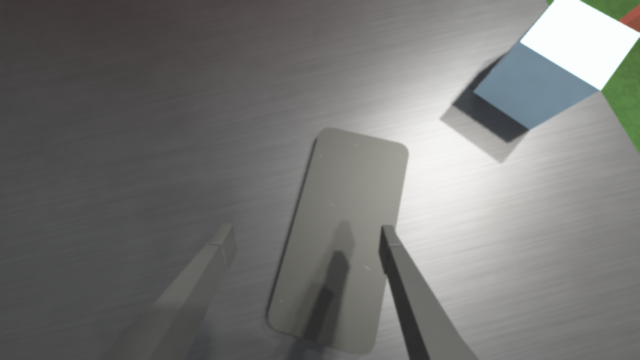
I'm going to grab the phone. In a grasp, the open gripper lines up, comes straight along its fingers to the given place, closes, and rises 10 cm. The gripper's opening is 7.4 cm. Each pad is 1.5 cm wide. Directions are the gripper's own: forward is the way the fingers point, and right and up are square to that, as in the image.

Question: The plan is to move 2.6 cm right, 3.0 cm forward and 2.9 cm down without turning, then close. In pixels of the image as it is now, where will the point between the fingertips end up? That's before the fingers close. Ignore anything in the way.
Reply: (350, 245)

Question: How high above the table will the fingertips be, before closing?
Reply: 0.9 cm

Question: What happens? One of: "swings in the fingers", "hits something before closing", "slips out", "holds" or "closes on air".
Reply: hits something before closing

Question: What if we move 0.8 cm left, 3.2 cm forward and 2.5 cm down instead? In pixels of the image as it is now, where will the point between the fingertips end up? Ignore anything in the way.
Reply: (299, 238)

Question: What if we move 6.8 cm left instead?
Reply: (176, 237)

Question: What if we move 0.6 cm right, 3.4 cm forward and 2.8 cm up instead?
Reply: (320, 163)

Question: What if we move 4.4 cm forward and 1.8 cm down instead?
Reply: (312, 218)
